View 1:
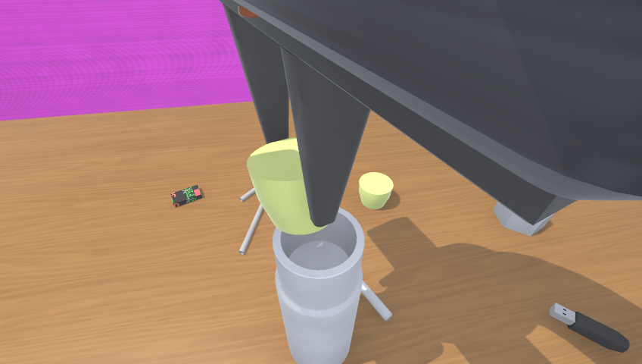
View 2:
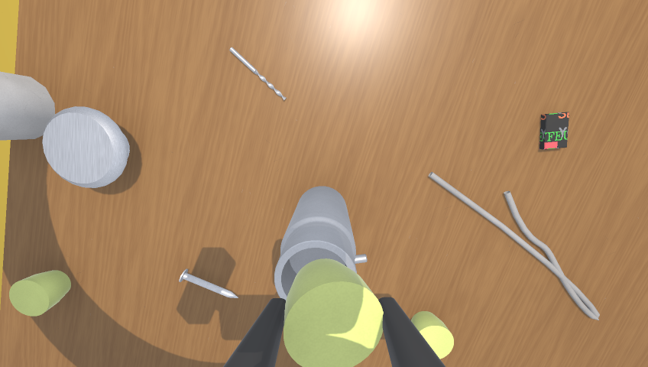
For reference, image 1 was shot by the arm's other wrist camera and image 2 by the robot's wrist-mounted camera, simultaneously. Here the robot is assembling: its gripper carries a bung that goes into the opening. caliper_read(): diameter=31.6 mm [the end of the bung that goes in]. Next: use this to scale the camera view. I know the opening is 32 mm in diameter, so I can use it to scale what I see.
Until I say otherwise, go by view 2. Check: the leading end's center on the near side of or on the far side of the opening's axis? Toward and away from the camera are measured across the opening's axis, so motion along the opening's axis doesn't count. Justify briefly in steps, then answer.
View 2: leading end at (322, 286), opening at (315, 280)
View 1: leading end at (303, 213), opening at (318, 235)
Let g be the gap along the axis, d the offset away from view 2's camera, and s the offset to the right in view 2
s ≈ 3.3 mm
In view 2 it looks 2.2 mm out along the axis: 0.5 g + 0.86 d - 0.02 s = 2.2
In view 1 it looks -5.7 mm across the axis (right is positive): 0.93 d - 0.37 s = -5.7
Solving: g = 12.8 mm, d = -4.8 mm
Answer: Near side
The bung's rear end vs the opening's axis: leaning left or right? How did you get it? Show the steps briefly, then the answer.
Leading end at (322, 286)
20 mm back along its center line: (332, 318)
If it were straight, that would be at (321, 318)
The difference has a component of 10.9 px right
At about 2.93 px/mm, that's 10.9 / 2.93 = 3.7 mm
Its rear end leans asin(3.7 / 20) = 11° that way, so its leading end points left
Answer: Right
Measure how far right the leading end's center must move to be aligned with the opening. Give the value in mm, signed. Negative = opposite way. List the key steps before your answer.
Leading end at (322, 286), opening at (315, 280)
Gap along the axis ≈ 12.8 mm
Pushed straight in, it lands at (323, 270)
Its miss has a component of 7.1 px right
Scale that way ≈ 2.18 px/mm
Offset = 7.1 / 2.18 = 3.3 mm
Answer: -3.3
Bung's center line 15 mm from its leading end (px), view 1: (299, 180)
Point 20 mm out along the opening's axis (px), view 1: (318, 202)
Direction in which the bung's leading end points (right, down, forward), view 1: [0.08, 0.85, 0.52]
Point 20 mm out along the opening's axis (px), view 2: (313, 307)
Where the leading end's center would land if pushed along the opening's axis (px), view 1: (305, 233)
